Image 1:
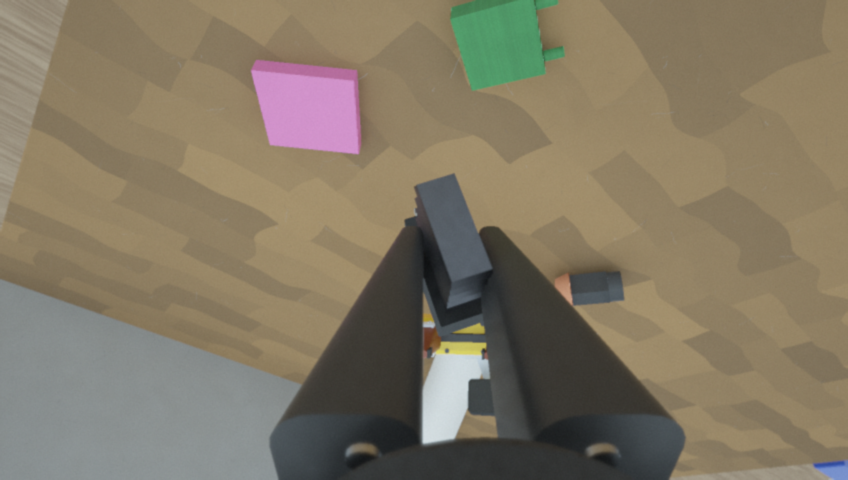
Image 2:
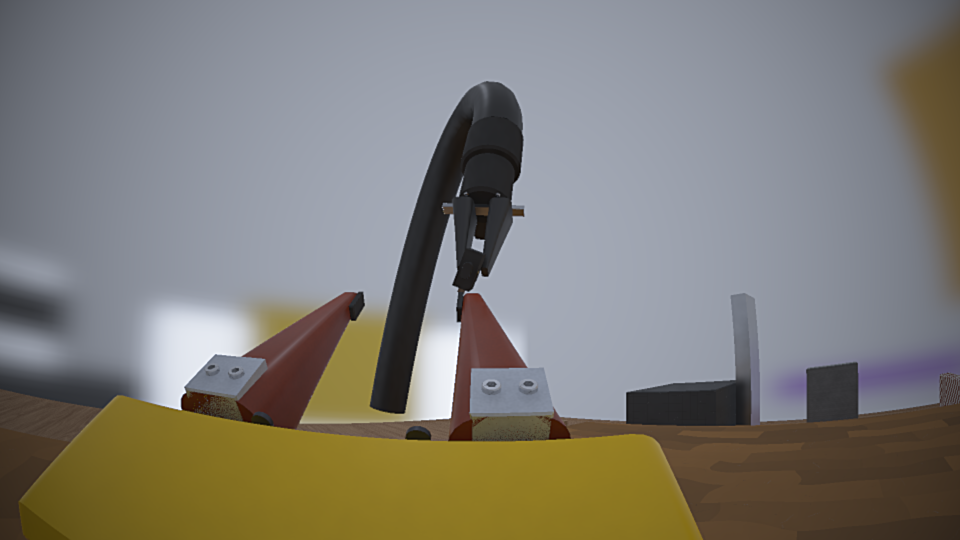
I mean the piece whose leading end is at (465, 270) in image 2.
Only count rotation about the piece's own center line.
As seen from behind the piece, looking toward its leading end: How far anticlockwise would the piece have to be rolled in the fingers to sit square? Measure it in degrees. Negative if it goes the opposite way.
-19
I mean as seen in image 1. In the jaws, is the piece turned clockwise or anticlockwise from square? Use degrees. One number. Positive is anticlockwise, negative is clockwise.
+19
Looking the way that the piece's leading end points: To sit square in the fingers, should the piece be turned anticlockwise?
No
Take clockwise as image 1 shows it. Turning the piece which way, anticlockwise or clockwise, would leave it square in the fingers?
Clockwise
